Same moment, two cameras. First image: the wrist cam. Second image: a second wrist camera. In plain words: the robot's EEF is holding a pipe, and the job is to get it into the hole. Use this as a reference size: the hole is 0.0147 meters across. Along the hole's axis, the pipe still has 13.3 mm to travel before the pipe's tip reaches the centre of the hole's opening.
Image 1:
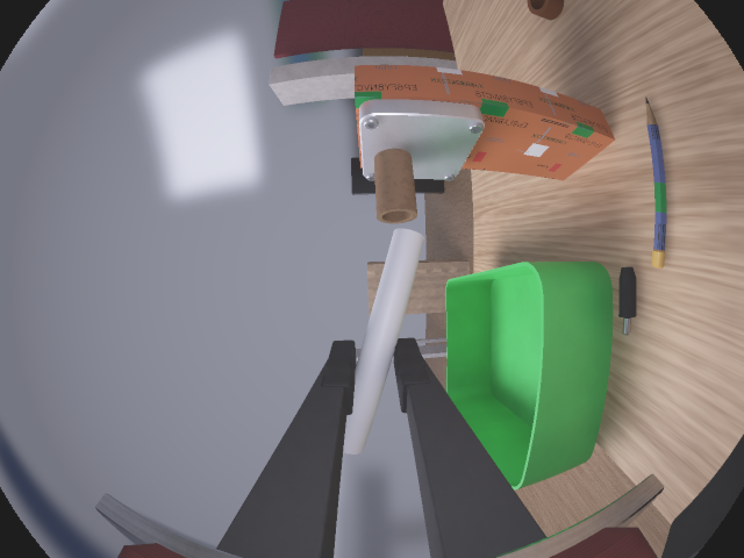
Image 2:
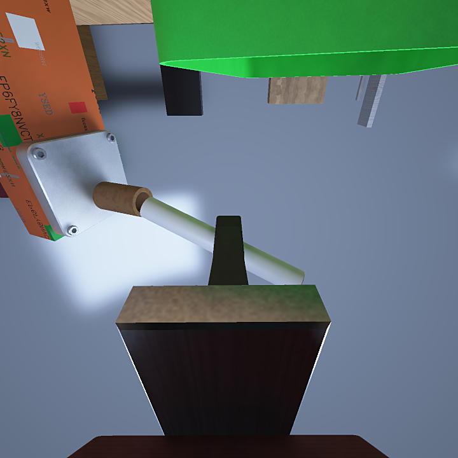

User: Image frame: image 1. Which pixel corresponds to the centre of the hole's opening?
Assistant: (397, 216)
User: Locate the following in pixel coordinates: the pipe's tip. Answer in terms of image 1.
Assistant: (409, 234)
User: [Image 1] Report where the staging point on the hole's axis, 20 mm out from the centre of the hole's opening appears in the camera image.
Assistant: (399, 254)
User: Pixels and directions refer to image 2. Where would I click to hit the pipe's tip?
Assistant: (147, 207)
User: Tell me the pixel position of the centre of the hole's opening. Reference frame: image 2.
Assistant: (143, 202)
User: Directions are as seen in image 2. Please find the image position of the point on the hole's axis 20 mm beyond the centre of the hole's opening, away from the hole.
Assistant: (167, 206)
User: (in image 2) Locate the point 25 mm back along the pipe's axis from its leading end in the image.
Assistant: (181, 224)
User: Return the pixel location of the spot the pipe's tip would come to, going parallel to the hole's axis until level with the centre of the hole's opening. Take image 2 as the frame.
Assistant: (131, 204)
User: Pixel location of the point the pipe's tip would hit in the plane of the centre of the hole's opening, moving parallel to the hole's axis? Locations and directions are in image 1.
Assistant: (407, 208)
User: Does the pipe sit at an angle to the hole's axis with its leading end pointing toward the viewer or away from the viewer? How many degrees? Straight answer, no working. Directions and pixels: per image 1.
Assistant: 3 degrees away
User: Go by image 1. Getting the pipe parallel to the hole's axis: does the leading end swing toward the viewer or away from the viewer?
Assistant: toward
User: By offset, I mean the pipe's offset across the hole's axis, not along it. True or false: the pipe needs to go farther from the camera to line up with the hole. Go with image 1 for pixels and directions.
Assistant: True
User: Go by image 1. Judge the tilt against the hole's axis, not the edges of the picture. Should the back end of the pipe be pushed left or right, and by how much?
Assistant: Right, 18°
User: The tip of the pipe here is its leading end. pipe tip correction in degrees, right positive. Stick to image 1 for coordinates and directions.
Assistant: -18
